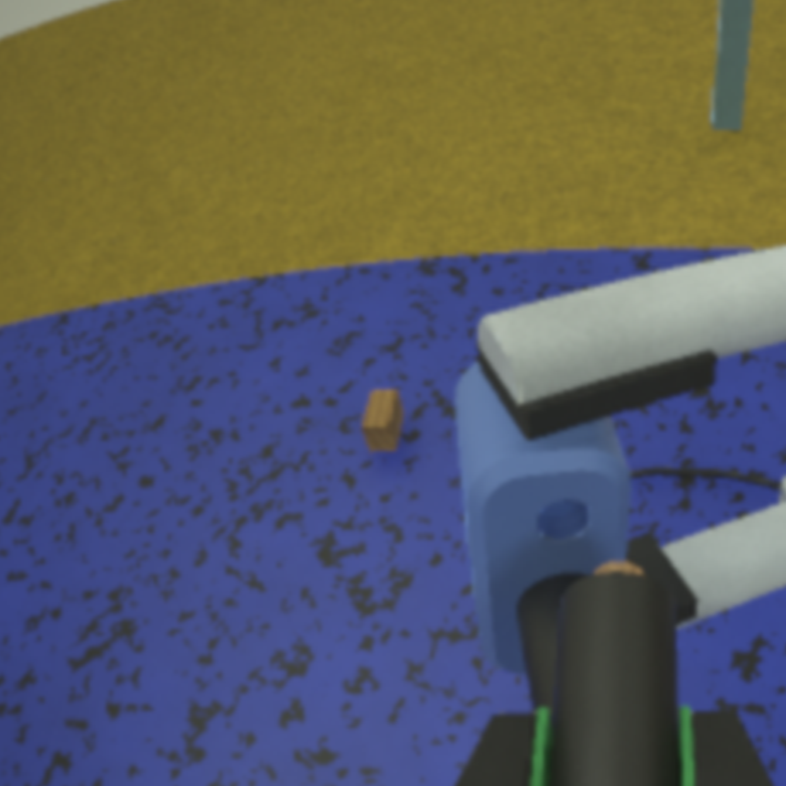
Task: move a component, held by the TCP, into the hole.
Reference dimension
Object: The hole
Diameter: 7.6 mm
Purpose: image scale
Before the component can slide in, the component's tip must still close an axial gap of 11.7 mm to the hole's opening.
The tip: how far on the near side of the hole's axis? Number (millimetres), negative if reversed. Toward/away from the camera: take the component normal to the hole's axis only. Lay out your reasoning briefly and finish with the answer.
Tip at (618, 578), hole at (564, 521)
Gap along the axis ≈ 11.7 mm
Pushed straight in, it lands at (602, 519)
Its miss has a component of 8.1 px to the far side
Scale that way ≈ 5.08 px/mm
Offset = 8.1 / 5.08 = 1.6 mm
So: -1.6
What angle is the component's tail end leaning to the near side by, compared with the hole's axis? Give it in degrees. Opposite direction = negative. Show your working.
If it were straight, the component would be seen about 48° from end-on
It's seen about 50° from end-on
Its tail end leans 50 - 48 = 2° to the far side, so its tip points to the near side
So: -2
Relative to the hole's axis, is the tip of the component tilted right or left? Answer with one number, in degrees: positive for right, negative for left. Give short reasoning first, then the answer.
Tip at (618, 578)
20 mm back along its center line: (616, 706)
If it were straight, that would be at (652, 698)
The difference has a component of 37.0 px left
At about 8.32 px/mm, that's 37.0 / 8.32 = 4.4 mm
Its tail end leans asin(4.4 / 20) = 13° that way, so its tip points right
So: 13
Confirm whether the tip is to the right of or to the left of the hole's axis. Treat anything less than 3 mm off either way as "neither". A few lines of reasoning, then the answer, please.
Tip at (618, 578), hole at (564, 521)
Gap along the axis ≈ 11.7 mm
Pushed straight in, it lands at (602, 519)
Its miss has a component of 37.4 px right
Scale that way ≈ 7.08 px/mm
Offset = 37.4 / 7.08 = 5.3 mm
So: right
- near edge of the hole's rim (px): (558, 501)
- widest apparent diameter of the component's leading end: 54 px
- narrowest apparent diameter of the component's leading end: 35 px
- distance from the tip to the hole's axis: 5.5 mm
